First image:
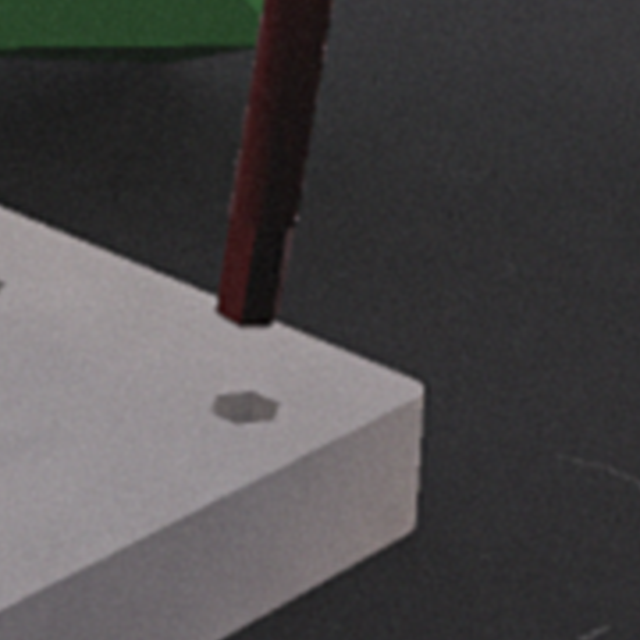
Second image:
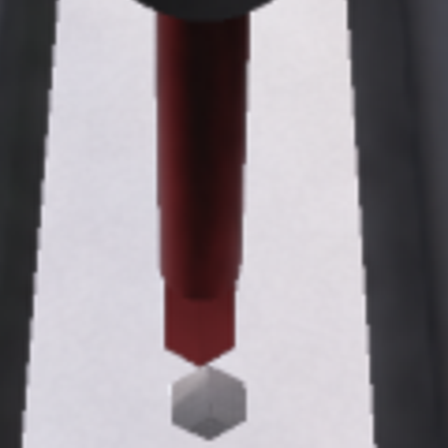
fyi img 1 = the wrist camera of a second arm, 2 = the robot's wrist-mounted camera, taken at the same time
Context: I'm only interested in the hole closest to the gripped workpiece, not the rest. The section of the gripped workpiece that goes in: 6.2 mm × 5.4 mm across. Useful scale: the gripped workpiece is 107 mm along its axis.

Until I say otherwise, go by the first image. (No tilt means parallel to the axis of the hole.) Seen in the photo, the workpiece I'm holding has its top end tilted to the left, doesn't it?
No
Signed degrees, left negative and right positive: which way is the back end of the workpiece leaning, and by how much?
+6°
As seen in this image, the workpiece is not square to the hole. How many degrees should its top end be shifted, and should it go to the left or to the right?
6 degrees, to the left
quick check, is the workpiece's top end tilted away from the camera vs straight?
no
